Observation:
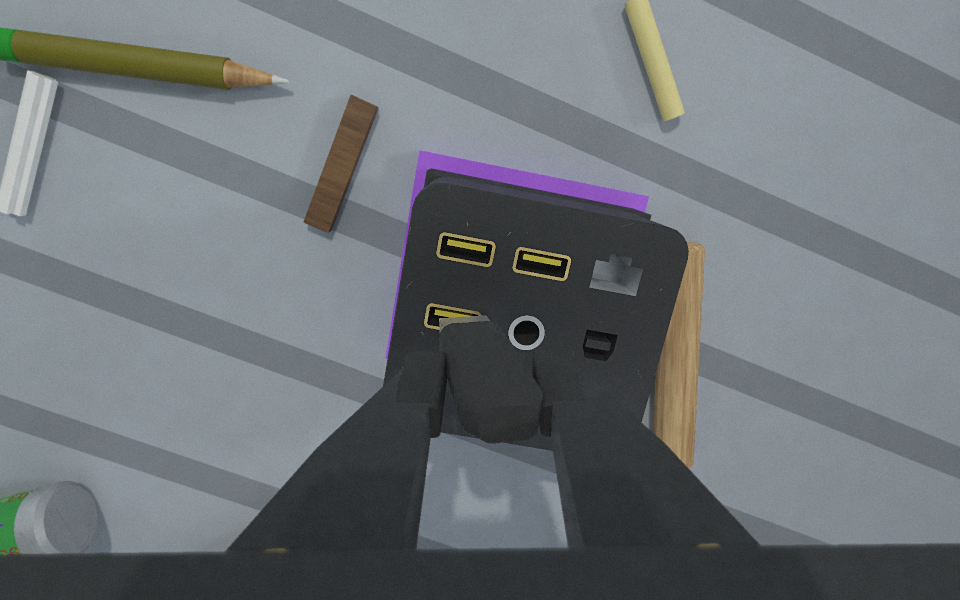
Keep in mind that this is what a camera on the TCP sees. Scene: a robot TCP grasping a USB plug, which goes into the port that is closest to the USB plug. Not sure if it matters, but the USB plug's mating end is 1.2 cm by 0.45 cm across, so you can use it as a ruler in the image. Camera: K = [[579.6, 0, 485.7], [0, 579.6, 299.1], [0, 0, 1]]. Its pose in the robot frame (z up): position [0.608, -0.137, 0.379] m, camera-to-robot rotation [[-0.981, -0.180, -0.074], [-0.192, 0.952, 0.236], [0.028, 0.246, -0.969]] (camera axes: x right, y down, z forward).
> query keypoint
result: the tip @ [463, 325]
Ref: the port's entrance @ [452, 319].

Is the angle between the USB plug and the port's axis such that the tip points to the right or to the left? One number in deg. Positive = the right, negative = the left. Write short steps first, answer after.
Tip at [463, 325]
50 mm back along its center line: [505, 415]
If it were straight, that would be at [460, 412]
The difference has a component of 45.2 px to the right
At about 5.99 px/mm, that's 45.2 / 5.99 = 7.5 mm
Its tail end leans asin(7.5 / 50) = 9° that way, so its tip points to the left
So: -9
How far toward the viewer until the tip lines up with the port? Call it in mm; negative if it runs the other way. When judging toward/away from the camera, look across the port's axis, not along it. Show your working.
Tip at [463, 325], port at [452, 319]
Gap along the axis ≈ 2.6 mm
Pushed straight in, it lands at [463, 322]
Its miss has a component of 1.7 px away from the viewer
Scale that way ≈ 3.79 px/mm
Offset = 1.7 / 3.79 = 0.4 mm
So: 0.4
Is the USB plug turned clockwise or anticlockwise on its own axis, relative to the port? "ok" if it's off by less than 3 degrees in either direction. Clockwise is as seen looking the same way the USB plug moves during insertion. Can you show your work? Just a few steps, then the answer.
Across its tip, its midline runs from [439, 326] to [486, 323]
Matched to the port, that would run from [439, 321] to [486, 328]
So it's rolled about 12° anticlockwise
So: Anticlockwise
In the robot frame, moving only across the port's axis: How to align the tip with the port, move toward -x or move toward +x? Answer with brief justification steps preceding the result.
Move to the right ≈ -2.7 mm, along [-0.99, -0.12, 0.00]
Move away from the viewer ≈ -0.5 mm, along [-0.12, 0.99, 0.00]
x: -2.7 × -0.99 + -0.5 × -0.12 = 2.7 mm
So: +x
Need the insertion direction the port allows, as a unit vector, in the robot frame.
[0.00, 0.00, -1.00]
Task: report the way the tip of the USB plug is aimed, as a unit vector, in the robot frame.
[0.15, 0.01, -0.99]
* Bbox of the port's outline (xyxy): [426, 305, 478, 333]
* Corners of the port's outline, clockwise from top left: [430, 305], [478, 314], [475, 333], [426, 324]
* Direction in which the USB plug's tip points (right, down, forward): [-0.18, -0.26, 0.95]
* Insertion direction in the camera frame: [-0.03, -0.25, 0.97]
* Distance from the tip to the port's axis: 2.8 mm
